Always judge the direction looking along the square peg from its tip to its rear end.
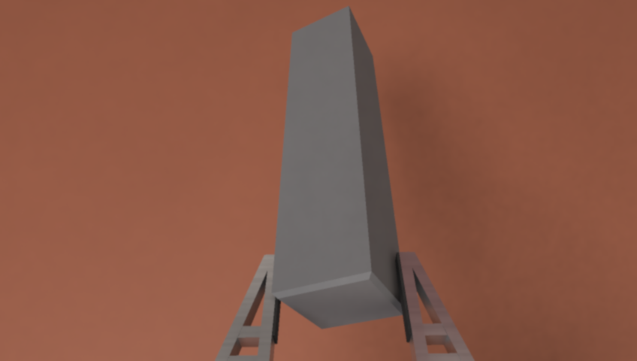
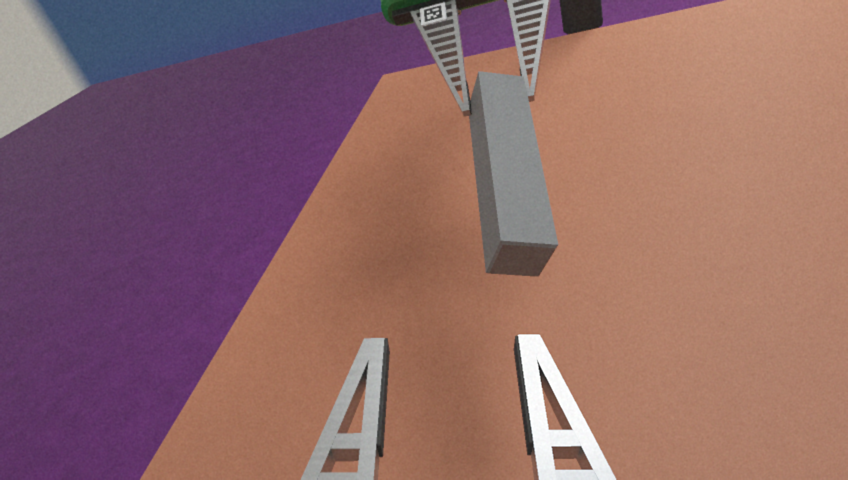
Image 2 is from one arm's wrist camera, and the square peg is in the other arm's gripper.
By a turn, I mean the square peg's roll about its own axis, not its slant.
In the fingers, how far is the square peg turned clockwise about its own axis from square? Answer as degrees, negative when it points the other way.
24
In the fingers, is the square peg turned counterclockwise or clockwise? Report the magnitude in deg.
Clockwise, 24°
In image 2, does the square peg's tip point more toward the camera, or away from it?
Toward
